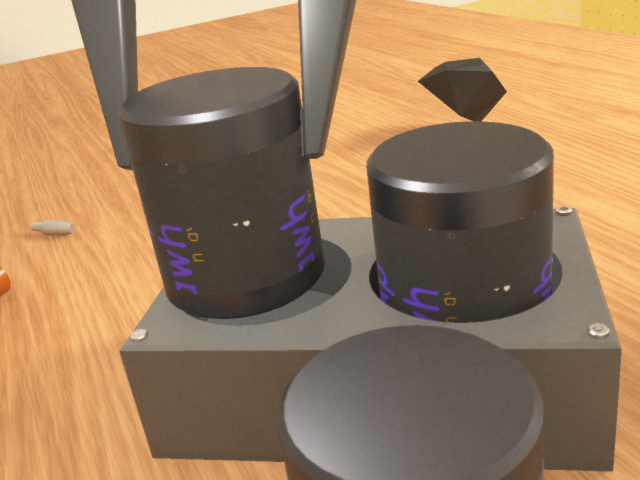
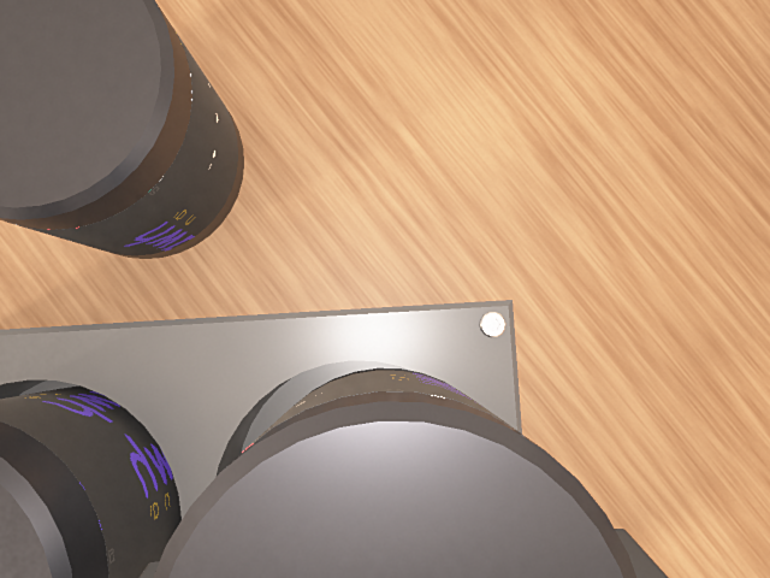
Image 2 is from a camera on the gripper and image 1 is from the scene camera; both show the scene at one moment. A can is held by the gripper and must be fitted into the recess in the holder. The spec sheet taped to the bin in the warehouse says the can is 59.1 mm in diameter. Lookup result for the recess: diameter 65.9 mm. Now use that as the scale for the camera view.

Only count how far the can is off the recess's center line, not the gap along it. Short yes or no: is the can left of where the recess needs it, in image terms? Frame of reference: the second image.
No
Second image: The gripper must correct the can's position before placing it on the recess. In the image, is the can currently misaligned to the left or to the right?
To the right
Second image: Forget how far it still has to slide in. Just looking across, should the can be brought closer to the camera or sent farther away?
farther away
